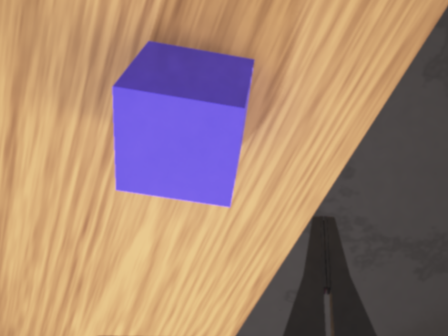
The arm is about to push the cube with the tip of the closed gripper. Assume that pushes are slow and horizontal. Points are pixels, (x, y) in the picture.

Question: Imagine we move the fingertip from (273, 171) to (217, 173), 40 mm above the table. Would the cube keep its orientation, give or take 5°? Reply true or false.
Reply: false
